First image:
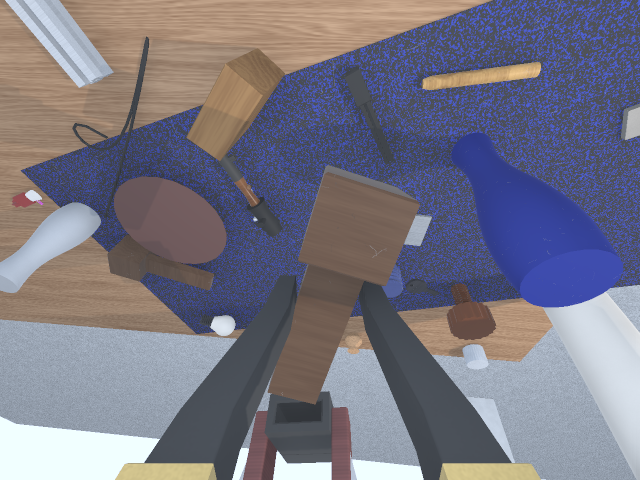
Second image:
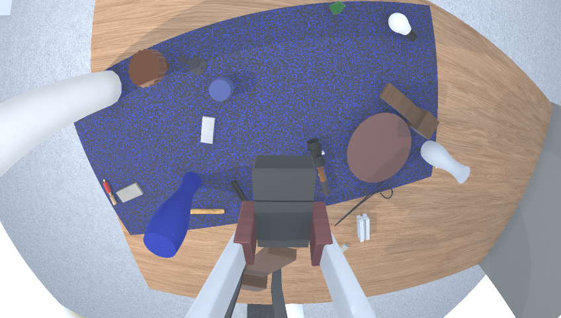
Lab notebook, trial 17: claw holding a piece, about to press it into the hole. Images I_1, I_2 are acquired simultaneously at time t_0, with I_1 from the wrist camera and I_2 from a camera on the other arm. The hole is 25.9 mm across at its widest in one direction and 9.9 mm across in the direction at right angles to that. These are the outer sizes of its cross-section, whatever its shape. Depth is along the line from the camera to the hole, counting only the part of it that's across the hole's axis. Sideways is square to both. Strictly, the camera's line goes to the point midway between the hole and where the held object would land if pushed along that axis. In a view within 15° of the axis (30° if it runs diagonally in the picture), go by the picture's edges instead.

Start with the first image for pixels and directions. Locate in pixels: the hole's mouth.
(298, 411)
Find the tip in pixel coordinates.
(292, 392)
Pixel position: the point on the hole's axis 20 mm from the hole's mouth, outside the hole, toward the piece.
(291, 396)
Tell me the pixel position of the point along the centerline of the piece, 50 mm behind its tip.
(319, 314)
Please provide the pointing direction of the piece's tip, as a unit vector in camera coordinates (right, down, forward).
[-0.30, 0.91, 0.29]
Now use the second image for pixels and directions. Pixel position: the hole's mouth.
(283, 237)
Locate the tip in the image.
(283, 251)
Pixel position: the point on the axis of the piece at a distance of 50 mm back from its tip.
(262, 265)
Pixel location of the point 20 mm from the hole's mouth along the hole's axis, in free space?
(282, 254)
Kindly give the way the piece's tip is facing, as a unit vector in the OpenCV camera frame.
[0.38, -0.62, -0.68]
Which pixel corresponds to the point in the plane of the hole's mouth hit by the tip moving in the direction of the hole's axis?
(283, 235)
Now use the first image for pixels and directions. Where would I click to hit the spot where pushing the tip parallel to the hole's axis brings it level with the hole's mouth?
(298, 406)
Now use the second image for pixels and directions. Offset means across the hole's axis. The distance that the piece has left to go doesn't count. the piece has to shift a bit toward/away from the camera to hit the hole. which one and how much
toward, 2.3 mm
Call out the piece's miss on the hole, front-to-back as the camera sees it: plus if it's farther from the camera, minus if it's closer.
+2.3 mm
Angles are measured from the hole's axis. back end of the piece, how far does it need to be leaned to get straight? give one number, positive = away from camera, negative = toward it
-21.6°
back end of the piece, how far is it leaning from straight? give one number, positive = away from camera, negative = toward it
+21.6°
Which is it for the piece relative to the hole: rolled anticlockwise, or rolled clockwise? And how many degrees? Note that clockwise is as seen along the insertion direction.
Clockwise, 2.5°
